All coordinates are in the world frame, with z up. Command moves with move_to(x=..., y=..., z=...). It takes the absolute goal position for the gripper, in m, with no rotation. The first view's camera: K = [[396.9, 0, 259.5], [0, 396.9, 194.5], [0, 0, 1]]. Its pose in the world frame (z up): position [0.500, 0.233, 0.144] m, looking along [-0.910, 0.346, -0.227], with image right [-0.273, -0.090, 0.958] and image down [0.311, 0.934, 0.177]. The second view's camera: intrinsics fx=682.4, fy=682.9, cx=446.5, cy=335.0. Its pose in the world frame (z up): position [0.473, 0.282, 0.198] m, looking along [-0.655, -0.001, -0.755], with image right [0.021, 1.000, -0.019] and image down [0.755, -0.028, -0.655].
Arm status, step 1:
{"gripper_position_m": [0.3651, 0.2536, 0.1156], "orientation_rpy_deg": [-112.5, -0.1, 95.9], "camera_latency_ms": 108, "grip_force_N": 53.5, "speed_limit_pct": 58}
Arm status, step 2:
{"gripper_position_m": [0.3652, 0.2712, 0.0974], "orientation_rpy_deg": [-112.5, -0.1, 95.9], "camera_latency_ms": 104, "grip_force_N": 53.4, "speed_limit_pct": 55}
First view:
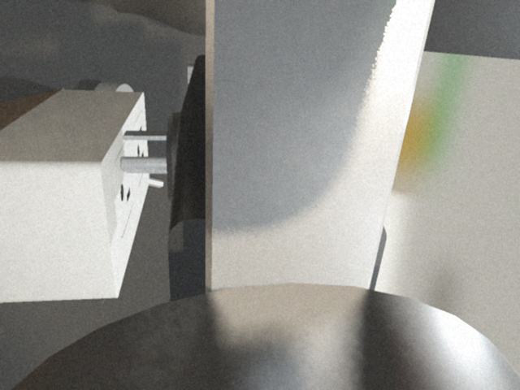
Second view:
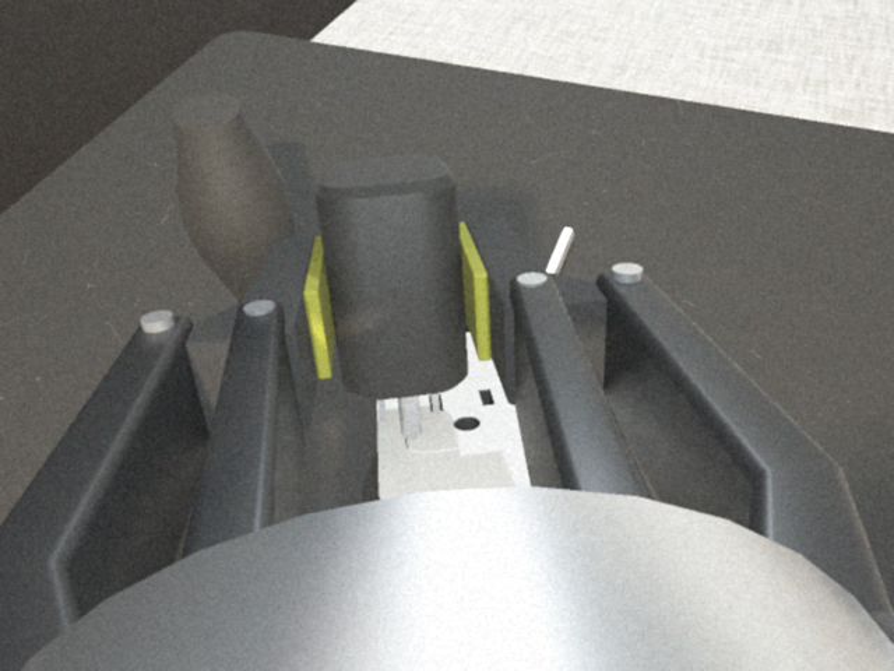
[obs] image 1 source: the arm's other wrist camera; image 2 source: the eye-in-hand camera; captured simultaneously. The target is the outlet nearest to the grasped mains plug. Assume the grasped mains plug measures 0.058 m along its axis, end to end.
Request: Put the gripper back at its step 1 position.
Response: move_to(x=0.3651, y=0.2536, z=0.1156)
